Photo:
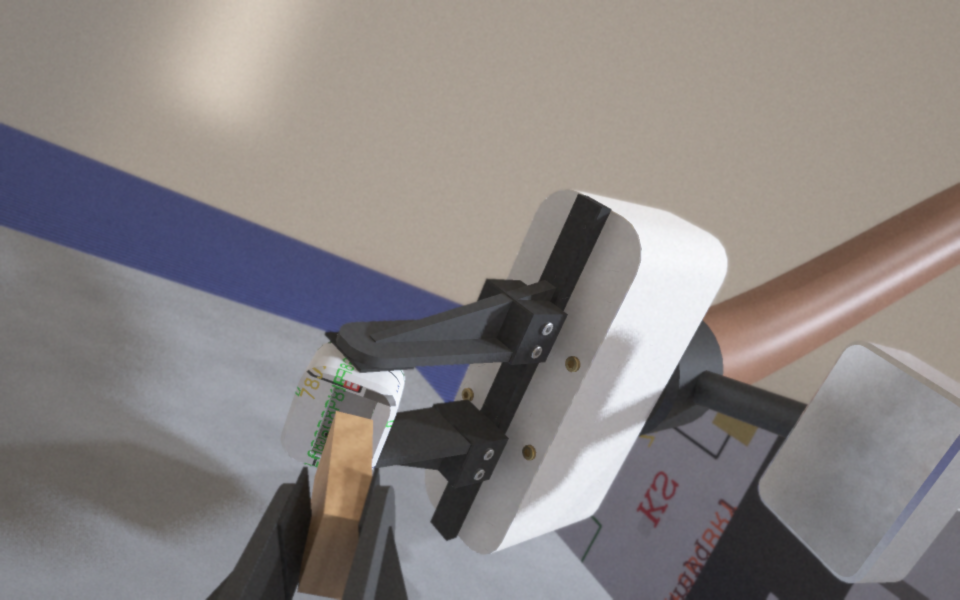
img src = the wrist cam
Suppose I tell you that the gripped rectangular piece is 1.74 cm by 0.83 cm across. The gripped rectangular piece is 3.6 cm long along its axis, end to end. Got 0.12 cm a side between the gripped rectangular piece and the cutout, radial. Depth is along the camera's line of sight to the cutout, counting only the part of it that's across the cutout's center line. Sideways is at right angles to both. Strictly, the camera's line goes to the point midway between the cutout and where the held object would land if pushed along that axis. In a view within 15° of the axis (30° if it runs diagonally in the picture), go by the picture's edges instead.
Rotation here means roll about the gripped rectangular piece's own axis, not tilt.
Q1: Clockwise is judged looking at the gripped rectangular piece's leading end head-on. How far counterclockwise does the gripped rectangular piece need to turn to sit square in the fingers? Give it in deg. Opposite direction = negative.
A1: -20
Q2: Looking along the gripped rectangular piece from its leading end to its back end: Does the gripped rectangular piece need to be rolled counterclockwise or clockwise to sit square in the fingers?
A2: clockwise
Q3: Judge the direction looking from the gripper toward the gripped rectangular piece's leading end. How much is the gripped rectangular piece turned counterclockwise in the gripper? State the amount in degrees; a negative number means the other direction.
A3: -20
